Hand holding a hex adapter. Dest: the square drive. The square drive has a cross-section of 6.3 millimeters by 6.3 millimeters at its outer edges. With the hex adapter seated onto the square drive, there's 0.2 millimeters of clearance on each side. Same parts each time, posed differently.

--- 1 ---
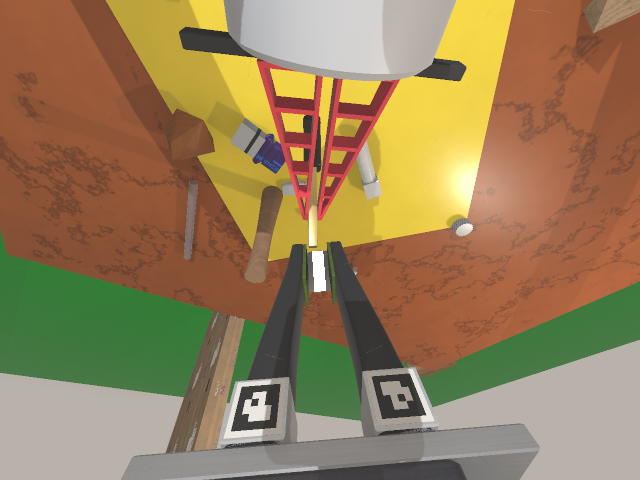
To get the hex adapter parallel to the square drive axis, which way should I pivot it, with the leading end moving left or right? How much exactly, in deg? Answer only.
Right, 3 degrees

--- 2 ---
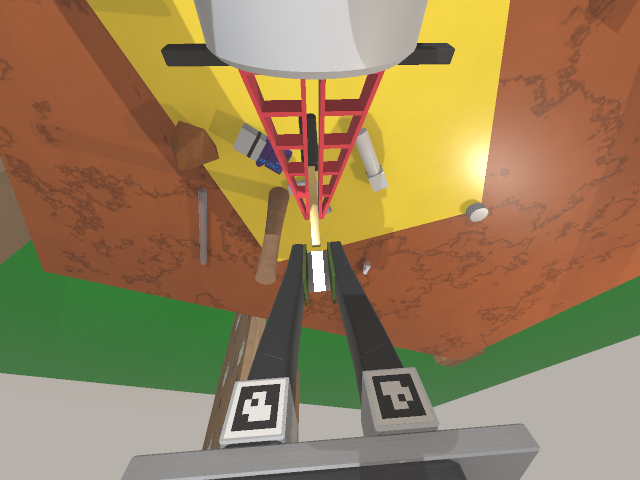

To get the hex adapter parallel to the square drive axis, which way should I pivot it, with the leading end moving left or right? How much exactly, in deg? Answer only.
0 degrees

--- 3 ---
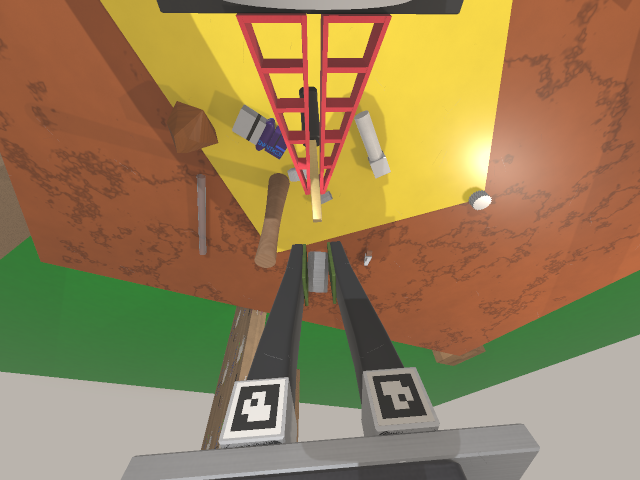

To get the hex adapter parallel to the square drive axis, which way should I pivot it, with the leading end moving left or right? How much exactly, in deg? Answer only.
Left, 7 degrees

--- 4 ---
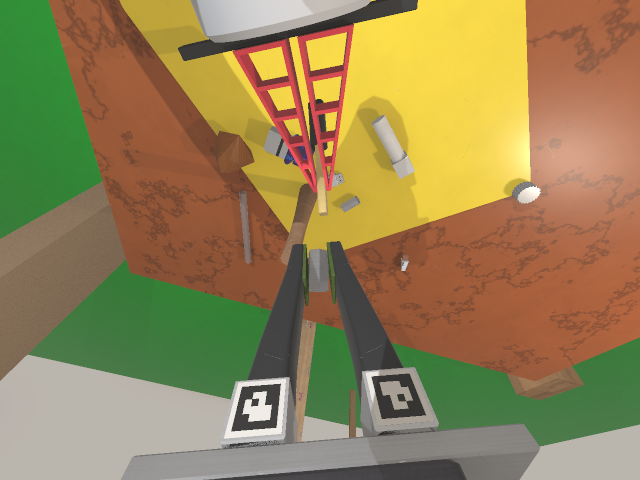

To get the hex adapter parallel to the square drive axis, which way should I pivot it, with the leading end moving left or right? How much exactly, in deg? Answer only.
Left, 3 degrees

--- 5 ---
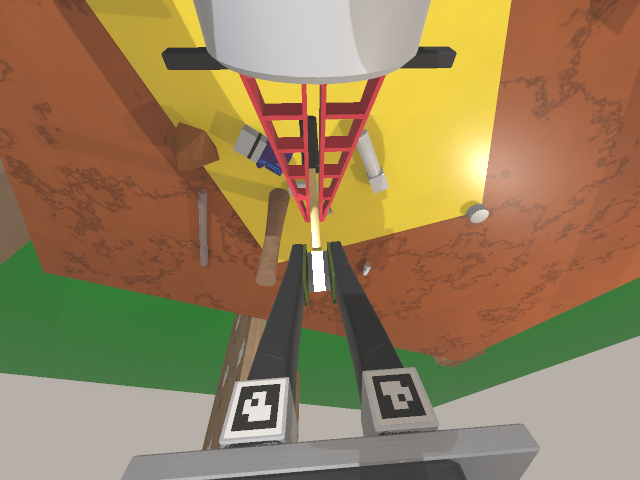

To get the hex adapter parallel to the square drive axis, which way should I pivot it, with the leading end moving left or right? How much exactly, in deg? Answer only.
0 degrees

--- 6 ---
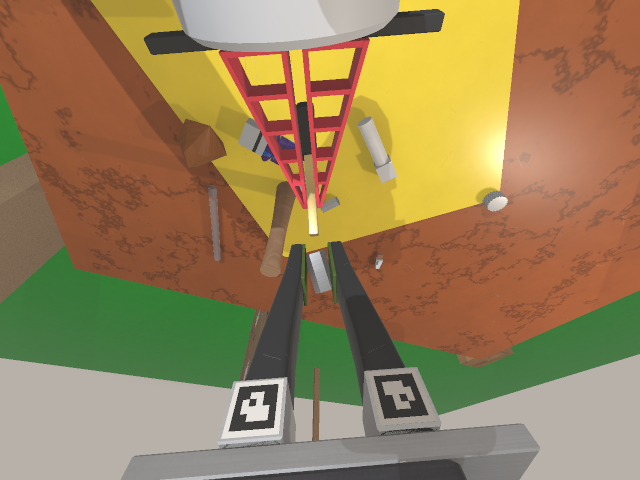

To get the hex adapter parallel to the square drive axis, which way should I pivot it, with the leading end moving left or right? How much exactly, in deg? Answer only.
Right, 13 degrees
